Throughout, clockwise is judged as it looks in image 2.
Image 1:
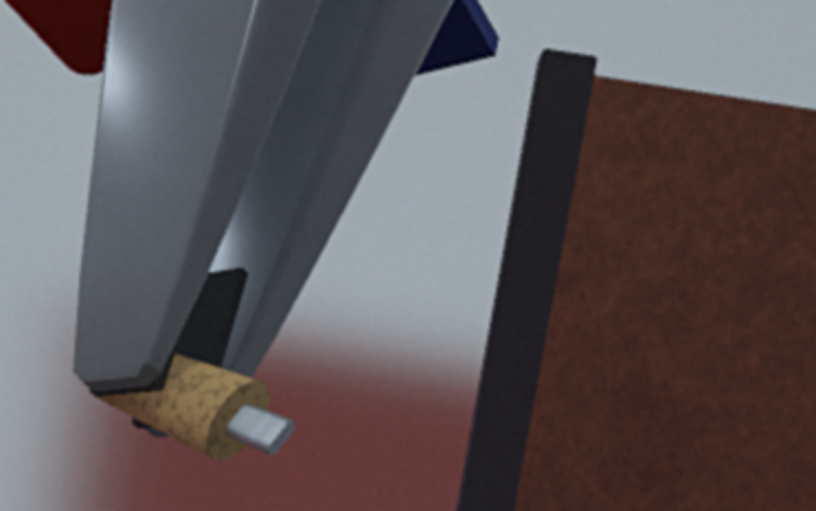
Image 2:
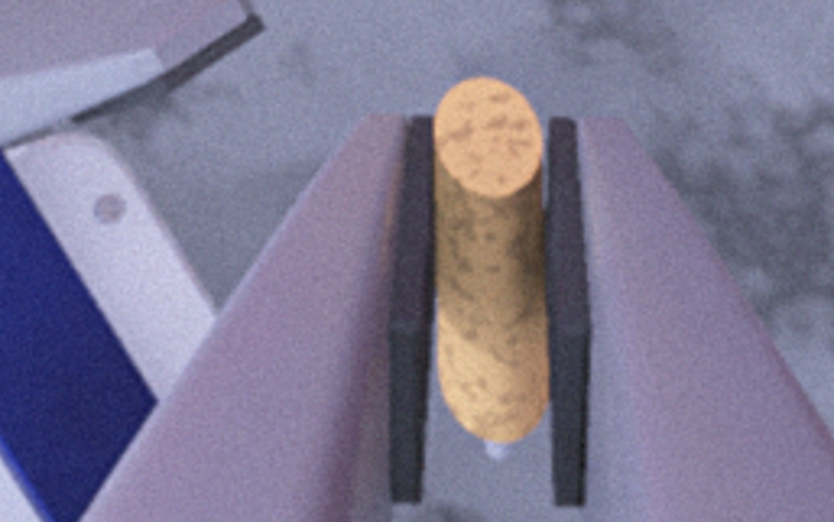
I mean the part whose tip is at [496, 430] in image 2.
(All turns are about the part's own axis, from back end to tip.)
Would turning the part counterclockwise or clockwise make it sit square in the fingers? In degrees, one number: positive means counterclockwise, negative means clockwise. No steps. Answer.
-11
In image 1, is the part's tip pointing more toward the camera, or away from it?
Toward
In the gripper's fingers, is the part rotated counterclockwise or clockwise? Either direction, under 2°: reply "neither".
Counterclockwise
